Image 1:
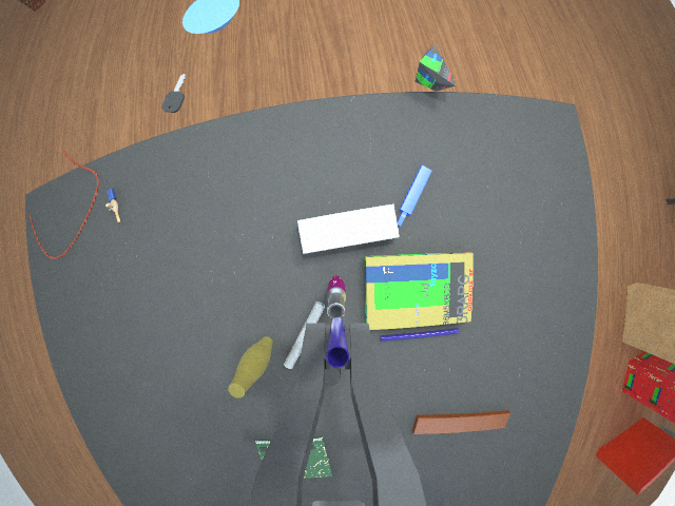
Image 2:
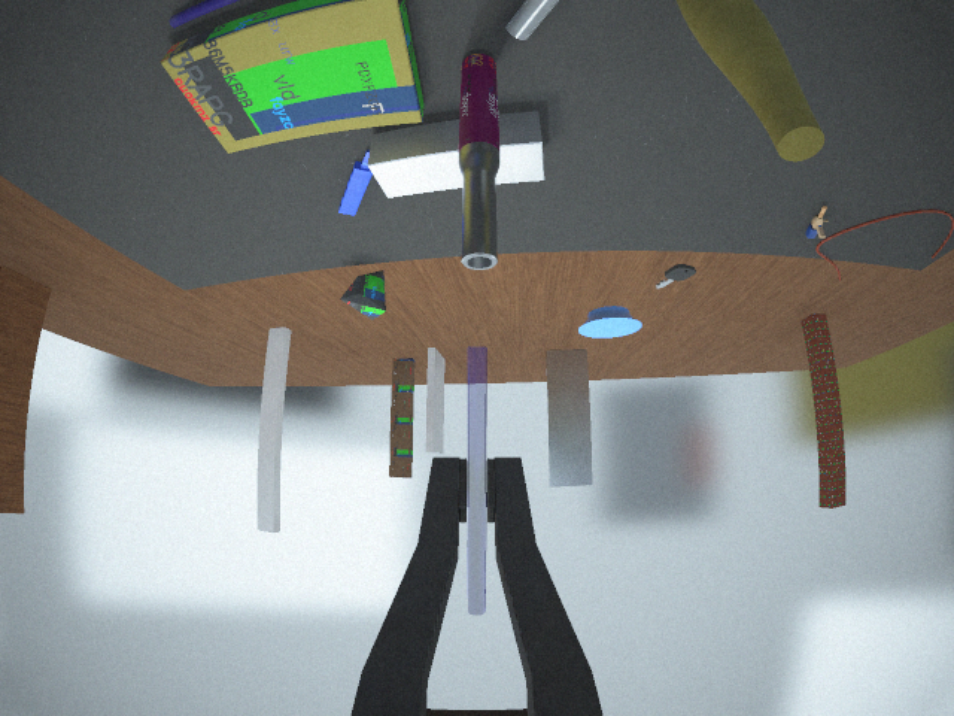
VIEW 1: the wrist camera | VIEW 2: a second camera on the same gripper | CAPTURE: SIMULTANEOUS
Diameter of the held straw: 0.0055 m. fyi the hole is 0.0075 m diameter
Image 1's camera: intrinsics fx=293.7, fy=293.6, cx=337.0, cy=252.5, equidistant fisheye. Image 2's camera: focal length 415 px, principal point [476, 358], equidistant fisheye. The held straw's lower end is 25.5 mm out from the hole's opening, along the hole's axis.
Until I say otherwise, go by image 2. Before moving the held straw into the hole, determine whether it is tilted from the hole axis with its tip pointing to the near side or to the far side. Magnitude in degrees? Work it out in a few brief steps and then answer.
If it were straight, the held straw would be seen about 74° from end-on
It's seen about 86° from end-on
Its tail end leans 86 - 74 = 12° to the far side, so its tip points to the near side
So: Near side, 12 degrees
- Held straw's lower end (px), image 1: [337, 322]
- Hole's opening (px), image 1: [336, 311]
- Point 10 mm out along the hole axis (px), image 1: [336, 316]
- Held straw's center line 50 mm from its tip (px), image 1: [337, 337]
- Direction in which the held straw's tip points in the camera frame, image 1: [0.00, 0.13, 0.99]
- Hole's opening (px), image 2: [479, 262]
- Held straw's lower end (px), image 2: [477, 347]
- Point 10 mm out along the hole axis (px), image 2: [479, 293]
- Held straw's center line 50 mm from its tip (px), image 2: [476, 522]
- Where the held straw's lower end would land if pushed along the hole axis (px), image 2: [477, 264]
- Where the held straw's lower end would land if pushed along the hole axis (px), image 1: [337, 309]
